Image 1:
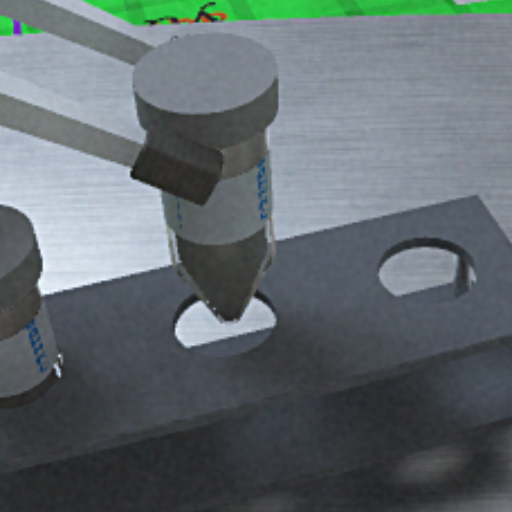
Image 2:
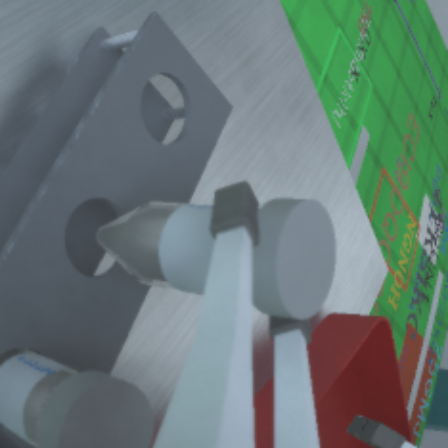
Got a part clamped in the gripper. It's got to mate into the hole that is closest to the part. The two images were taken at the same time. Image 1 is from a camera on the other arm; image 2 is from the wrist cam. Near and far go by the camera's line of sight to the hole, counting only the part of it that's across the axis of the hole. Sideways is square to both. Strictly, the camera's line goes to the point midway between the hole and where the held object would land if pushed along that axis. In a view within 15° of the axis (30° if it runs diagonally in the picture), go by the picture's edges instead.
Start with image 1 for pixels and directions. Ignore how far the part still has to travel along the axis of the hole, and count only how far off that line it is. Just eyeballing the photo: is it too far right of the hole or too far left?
It's too far right.
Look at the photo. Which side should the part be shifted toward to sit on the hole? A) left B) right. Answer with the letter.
A
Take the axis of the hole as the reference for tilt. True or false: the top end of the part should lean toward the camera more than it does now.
False
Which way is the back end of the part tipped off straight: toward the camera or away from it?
The back end is tipped toward the camera.
